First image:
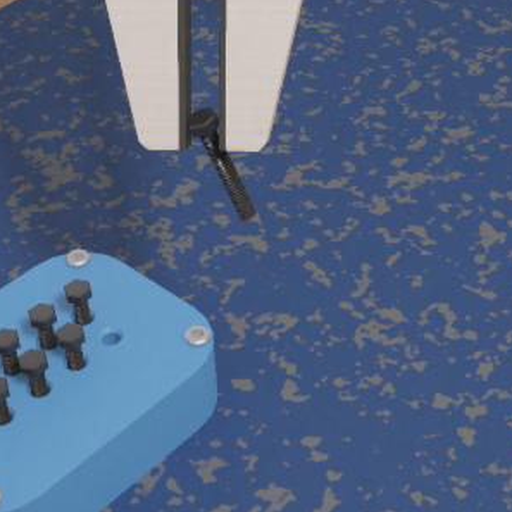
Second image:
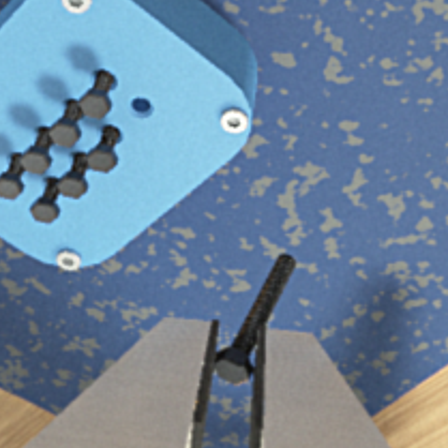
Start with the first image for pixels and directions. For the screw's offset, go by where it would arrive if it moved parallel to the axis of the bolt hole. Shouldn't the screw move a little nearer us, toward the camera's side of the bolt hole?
No
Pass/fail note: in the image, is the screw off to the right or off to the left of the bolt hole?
Off to the right
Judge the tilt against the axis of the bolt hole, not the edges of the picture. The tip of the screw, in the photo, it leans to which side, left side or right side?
right
